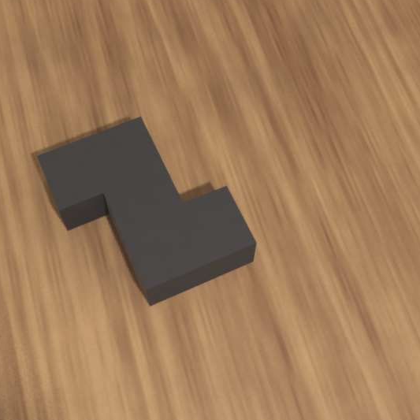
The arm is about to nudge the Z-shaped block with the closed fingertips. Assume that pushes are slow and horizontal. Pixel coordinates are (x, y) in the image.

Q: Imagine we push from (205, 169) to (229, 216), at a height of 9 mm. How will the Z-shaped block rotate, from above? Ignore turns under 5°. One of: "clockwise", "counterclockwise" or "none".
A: clockwise
